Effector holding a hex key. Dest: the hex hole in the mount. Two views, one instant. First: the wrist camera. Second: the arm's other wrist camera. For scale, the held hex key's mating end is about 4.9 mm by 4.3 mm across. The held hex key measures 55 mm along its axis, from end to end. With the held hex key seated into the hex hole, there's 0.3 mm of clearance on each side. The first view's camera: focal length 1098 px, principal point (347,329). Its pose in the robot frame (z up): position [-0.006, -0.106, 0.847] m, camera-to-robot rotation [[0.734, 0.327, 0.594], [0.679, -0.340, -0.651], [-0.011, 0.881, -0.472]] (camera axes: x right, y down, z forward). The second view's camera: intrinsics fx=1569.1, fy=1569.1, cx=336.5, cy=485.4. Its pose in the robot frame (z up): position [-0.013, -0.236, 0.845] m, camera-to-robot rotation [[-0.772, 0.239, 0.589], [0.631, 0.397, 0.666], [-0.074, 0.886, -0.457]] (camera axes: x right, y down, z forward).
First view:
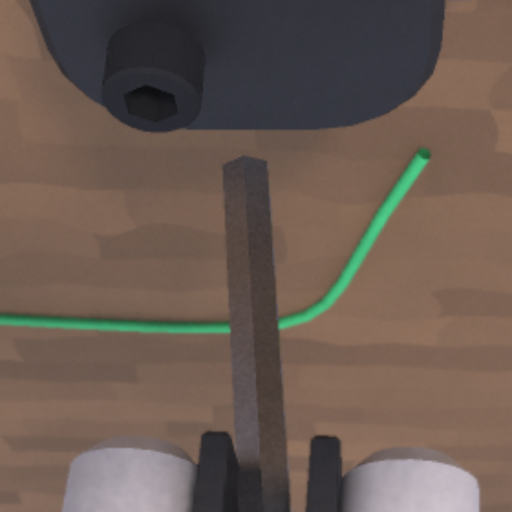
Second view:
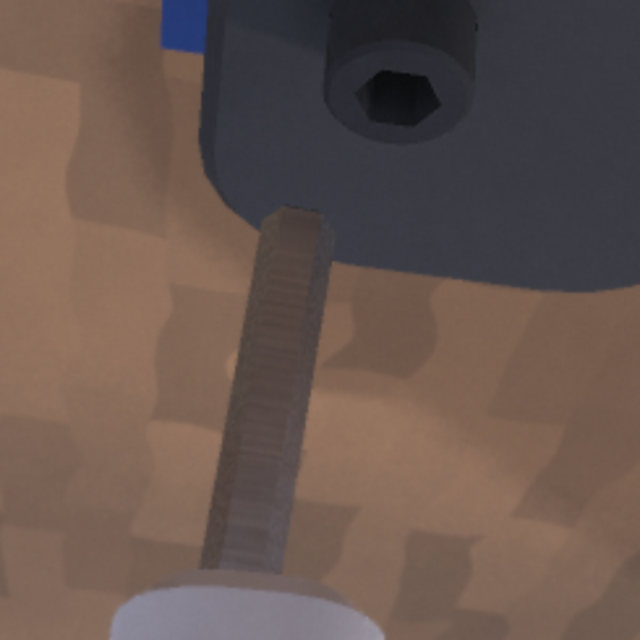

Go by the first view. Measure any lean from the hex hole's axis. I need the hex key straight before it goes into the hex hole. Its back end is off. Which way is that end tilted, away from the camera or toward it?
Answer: Away from the camera.

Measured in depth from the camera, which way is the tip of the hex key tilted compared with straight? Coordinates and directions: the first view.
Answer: Toward the camera

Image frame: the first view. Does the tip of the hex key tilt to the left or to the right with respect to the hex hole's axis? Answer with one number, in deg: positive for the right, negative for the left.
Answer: -6

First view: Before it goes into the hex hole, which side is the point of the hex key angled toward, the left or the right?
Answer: It's angled toward the left.

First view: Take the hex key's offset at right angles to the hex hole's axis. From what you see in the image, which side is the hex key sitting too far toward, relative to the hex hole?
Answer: The right

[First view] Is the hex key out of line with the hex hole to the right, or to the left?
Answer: right

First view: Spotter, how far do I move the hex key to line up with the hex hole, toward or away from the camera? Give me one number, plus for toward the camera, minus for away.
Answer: +3 mm

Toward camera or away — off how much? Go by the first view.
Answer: 3 mm away from the camera.
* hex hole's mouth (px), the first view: (151,104)
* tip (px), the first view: (245,167)
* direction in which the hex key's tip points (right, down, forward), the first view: [-0.09, -0.90, 0.42]
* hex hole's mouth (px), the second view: (397,99)
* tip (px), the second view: (300,222)
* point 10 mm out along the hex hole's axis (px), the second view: (388,230)
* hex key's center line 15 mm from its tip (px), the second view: (264,429)
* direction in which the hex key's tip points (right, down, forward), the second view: [0.14, -0.92, 0.37]
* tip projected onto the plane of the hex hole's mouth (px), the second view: (304,176)
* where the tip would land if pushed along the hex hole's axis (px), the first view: (247,136)

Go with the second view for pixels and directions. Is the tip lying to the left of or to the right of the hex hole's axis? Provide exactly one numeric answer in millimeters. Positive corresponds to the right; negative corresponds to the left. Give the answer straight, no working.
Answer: -5

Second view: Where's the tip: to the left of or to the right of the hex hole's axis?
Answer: left
